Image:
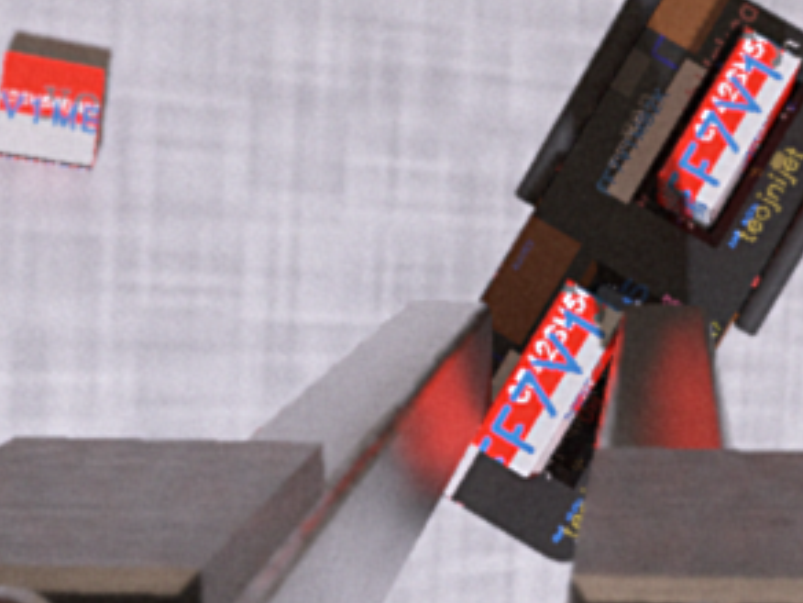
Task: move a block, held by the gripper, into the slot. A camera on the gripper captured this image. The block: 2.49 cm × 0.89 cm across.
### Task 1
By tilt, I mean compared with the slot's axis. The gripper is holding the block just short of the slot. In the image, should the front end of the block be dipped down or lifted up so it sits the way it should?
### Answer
up
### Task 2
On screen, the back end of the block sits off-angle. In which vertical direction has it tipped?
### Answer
Up
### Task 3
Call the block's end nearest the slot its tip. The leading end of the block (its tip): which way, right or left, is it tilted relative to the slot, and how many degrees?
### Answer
Left, 2°
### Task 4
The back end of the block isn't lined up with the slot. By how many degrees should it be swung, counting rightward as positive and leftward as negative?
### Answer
-2°
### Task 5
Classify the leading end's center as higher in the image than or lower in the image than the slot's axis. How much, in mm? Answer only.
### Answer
2.3 mm lower
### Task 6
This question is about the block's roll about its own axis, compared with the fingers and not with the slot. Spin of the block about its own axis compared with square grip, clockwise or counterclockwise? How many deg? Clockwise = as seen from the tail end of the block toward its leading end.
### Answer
30° clockwise
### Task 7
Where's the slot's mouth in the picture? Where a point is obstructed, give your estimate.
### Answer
[583, 373]
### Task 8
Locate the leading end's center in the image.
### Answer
[556, 388]
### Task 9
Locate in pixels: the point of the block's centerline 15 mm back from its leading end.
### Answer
[550, 381]
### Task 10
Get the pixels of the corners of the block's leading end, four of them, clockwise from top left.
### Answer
[575, 305], [621, 333], [536, 472], [490, 444]
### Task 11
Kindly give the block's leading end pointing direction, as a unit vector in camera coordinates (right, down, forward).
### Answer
[-0.02, 0.09, 1.00]
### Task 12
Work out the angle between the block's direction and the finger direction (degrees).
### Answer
17
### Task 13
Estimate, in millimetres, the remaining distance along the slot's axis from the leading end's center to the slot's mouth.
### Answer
Hard to tell from nearly end-on: about 0 to 4 mm. A side view would help.
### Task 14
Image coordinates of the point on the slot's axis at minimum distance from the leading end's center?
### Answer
[583, 373]
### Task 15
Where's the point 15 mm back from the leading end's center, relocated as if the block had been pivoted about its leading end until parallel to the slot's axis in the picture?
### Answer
[547, 385]
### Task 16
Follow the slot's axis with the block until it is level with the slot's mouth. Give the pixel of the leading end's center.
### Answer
[557, 388]
